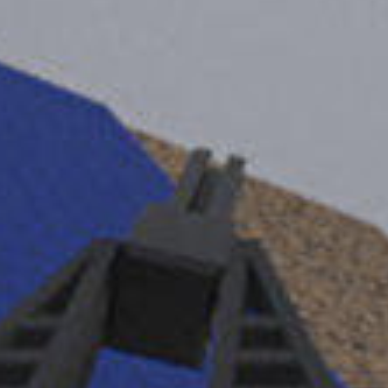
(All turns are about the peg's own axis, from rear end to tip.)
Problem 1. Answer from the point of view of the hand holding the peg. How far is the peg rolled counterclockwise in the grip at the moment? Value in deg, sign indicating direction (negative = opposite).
-12
